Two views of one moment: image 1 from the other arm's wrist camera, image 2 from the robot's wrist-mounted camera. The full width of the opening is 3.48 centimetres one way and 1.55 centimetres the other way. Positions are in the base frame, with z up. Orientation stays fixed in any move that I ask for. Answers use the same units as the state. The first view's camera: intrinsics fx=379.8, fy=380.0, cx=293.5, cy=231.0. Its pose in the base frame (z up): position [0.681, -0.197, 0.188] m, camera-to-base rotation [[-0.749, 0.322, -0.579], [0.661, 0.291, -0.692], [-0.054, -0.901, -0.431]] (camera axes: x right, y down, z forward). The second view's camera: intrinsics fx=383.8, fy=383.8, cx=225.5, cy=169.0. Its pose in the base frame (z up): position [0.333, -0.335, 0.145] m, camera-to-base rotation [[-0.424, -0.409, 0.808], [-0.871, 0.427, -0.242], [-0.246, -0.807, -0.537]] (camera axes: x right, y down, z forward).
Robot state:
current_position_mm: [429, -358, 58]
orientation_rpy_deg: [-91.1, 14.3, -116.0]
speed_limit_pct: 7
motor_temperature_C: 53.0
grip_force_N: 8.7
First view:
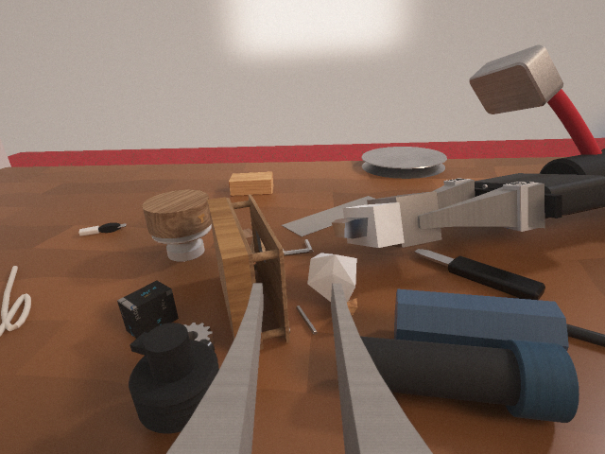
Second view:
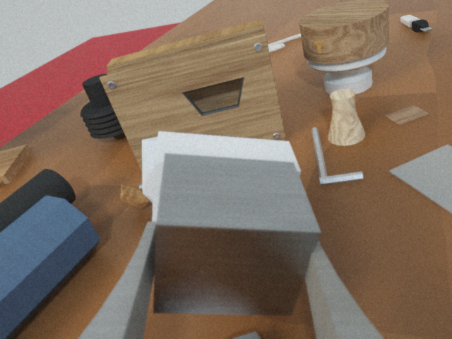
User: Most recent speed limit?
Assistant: 7%
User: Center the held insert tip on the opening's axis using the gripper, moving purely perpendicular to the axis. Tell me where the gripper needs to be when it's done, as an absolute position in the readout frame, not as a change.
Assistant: [430, -357, 56]
